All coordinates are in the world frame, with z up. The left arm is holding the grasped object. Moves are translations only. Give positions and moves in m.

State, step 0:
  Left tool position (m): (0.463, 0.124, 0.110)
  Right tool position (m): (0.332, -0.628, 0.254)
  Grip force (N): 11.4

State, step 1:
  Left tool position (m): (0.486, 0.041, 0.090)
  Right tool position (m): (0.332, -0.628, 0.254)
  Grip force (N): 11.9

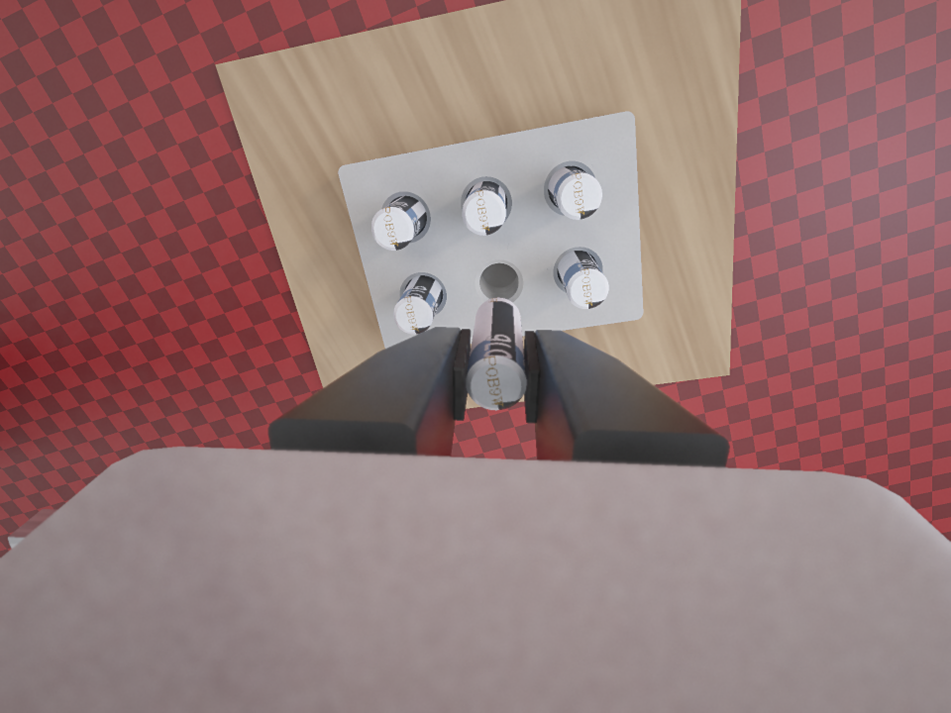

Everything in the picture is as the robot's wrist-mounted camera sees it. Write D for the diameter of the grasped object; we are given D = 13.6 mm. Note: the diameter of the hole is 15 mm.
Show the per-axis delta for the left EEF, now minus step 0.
(0.023, -0.083, -0.020)
